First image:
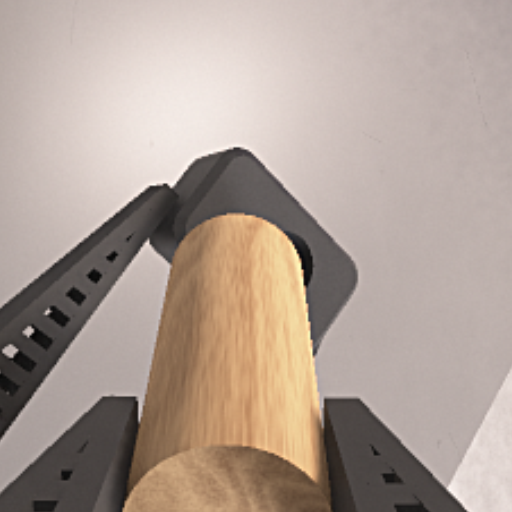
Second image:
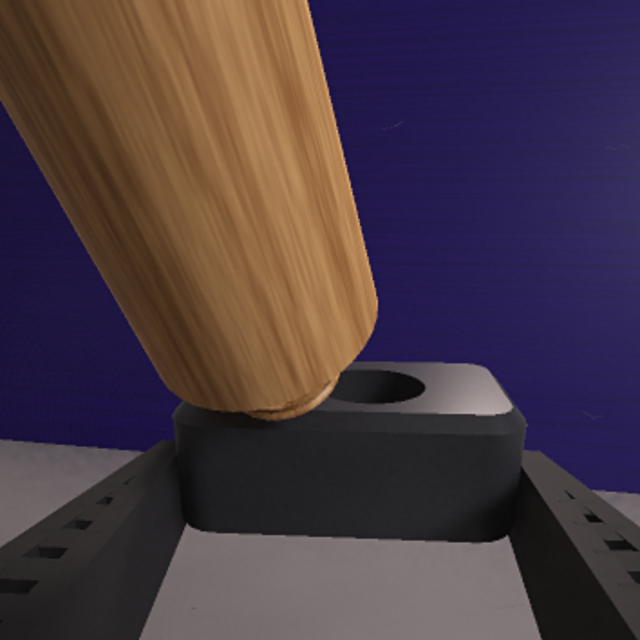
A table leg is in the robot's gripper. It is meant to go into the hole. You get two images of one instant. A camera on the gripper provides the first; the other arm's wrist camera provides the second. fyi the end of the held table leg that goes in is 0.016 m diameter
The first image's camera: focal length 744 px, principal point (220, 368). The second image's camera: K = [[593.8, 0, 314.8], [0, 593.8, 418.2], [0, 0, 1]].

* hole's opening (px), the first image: (284, 266)
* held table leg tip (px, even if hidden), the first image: (236, 266)
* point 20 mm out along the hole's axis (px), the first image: (332, 267)
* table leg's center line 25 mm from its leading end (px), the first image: (235, 302)
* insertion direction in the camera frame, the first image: [-0.45, -0.13, 0.88]
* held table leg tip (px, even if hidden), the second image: (285, 377)
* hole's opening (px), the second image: (369, 385)
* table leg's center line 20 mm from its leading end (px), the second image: (238, 258)
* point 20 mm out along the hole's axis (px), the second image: (374, 249)
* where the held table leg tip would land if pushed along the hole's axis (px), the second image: (286, 404)
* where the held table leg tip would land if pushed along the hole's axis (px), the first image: (228, 266)

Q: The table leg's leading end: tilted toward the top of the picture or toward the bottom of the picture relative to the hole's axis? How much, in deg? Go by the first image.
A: 16° up

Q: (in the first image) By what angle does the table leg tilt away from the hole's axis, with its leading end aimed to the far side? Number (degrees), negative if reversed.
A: 28

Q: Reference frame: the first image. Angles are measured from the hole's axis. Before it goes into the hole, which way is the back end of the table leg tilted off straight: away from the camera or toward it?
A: The back end is tilted 28° toward the camera.

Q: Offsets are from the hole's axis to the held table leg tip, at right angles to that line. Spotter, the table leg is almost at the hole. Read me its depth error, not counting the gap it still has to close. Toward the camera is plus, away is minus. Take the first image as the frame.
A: +15.1 mm

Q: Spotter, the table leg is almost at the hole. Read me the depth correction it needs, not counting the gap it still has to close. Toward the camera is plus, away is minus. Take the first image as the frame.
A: -15.1 mm

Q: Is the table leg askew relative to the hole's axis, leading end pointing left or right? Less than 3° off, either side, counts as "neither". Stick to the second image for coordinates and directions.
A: right

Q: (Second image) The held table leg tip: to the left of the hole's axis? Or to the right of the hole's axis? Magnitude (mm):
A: 12.2 mm left

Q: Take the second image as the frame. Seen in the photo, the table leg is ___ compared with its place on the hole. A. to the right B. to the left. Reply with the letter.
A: B

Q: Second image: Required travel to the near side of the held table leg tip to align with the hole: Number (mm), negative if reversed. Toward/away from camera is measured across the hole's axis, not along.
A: -9.0

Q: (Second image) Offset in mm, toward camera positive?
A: 9.0 mm
